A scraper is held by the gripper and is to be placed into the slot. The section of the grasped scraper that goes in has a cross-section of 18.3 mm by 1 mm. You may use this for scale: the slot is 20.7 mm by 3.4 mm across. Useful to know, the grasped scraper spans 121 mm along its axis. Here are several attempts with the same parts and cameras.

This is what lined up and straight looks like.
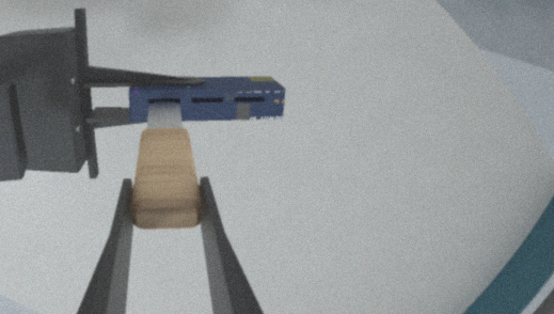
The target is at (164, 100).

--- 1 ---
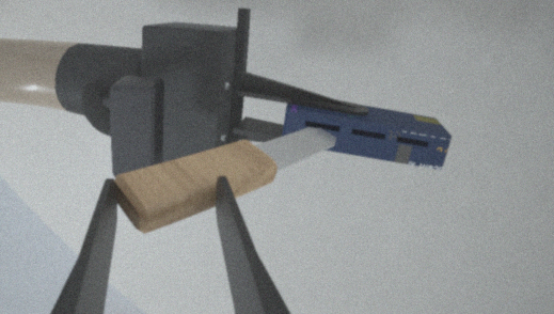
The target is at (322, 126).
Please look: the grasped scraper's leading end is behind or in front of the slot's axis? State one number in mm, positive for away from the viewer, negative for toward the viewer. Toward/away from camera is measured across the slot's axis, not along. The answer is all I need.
+1

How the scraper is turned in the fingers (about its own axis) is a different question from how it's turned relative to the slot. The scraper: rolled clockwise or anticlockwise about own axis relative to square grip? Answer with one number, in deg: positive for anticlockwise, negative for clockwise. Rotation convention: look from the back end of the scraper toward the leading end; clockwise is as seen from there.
-14.3

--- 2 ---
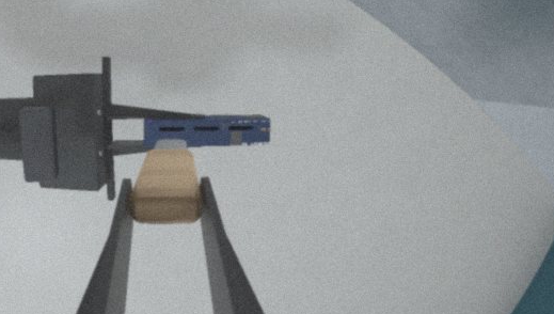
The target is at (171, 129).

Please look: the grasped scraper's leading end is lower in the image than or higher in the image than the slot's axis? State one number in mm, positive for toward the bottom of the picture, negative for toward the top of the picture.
-1

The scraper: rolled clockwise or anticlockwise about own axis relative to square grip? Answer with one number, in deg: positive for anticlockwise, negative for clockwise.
-0.2

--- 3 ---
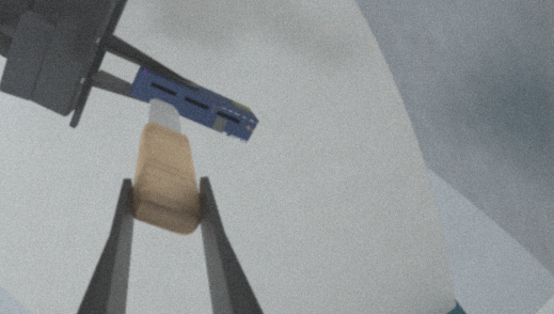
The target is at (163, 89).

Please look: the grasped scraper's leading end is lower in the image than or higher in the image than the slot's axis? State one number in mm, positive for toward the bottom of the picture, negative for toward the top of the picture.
-3

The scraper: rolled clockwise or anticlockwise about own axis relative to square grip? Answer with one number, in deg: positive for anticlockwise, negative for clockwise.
-25.6

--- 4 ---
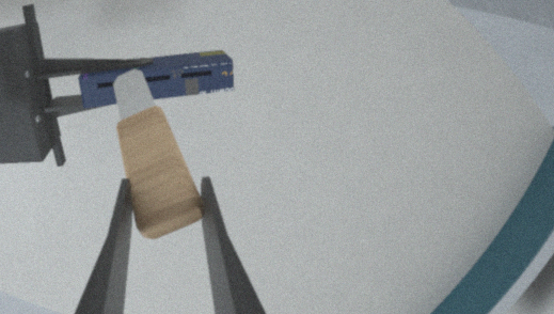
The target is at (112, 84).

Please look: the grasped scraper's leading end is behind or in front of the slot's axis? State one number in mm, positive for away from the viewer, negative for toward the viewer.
-14

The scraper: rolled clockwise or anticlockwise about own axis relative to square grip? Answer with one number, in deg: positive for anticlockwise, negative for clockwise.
+19.5

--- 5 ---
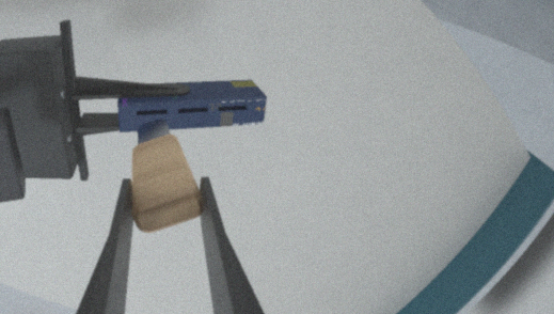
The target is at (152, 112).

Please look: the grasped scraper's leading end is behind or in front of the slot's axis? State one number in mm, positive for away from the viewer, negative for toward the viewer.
+1

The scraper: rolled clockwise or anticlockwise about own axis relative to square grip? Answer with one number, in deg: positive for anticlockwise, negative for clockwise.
+17.2

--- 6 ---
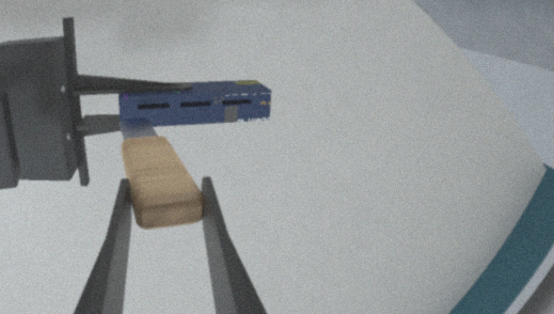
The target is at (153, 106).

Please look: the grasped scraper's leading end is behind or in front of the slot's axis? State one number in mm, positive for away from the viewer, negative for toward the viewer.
+6

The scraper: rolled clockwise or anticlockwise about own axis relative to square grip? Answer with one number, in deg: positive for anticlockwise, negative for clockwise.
+0.5
